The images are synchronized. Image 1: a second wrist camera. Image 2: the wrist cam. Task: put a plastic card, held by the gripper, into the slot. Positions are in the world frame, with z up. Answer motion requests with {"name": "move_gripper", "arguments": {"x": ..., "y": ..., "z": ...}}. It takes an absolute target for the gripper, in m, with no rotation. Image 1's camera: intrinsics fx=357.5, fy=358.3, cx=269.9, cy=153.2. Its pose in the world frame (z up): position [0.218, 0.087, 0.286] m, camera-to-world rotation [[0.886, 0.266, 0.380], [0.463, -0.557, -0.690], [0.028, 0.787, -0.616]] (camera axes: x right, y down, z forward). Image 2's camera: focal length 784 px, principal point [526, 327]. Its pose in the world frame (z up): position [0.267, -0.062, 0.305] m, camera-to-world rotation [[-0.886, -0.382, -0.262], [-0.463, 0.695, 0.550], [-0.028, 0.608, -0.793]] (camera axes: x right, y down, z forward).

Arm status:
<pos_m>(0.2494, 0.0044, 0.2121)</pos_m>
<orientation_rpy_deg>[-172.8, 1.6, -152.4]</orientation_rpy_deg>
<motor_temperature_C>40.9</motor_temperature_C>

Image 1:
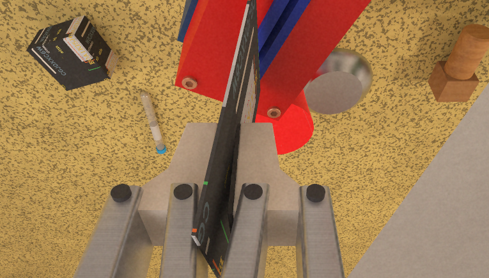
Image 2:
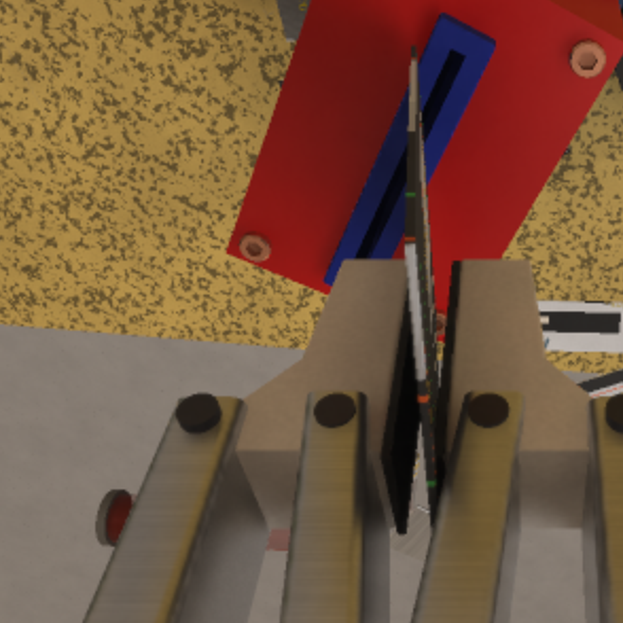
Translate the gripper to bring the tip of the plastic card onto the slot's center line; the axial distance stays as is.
{"name": "move_gripper", "arguments": {"x": 0.2544, "y": 0.0063, "z": 0.2121}}
